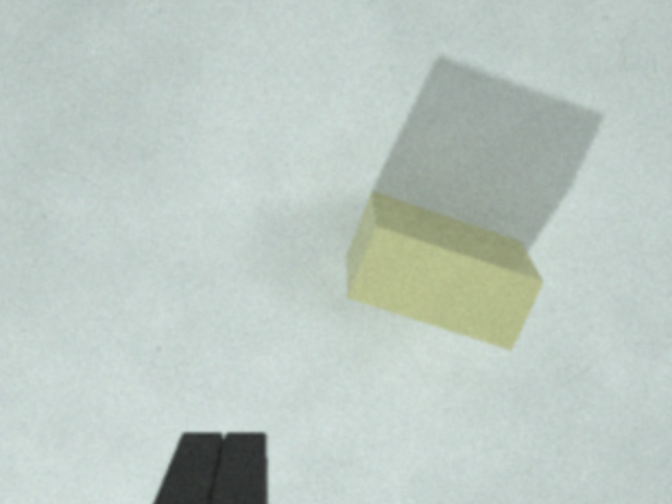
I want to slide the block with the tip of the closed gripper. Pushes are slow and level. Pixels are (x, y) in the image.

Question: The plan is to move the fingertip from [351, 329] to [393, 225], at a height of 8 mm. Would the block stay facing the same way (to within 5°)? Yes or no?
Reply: No
